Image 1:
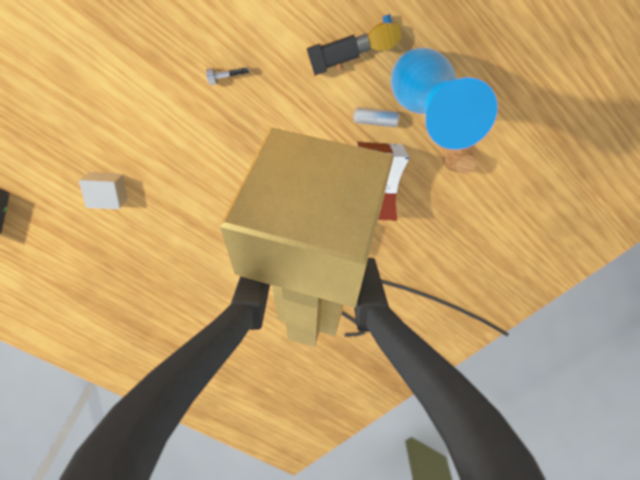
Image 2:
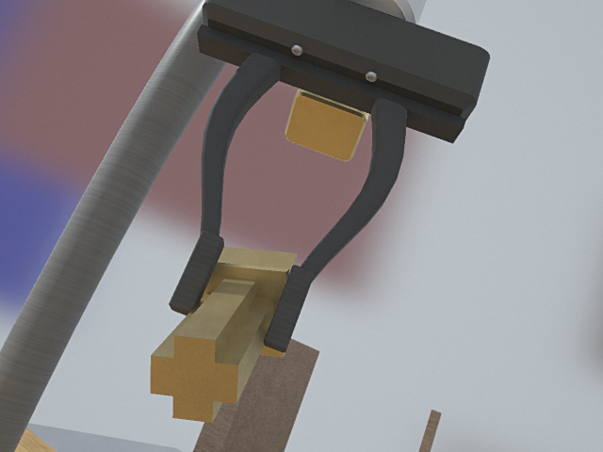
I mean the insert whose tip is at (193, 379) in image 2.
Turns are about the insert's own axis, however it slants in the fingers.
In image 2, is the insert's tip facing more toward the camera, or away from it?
Toward

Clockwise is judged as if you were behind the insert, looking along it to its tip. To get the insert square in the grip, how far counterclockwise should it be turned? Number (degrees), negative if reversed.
15.7

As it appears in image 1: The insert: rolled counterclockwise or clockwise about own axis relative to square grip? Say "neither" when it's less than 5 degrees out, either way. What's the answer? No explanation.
Clockwise

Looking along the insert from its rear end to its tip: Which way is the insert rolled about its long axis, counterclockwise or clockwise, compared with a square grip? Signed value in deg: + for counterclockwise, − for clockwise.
-15.7
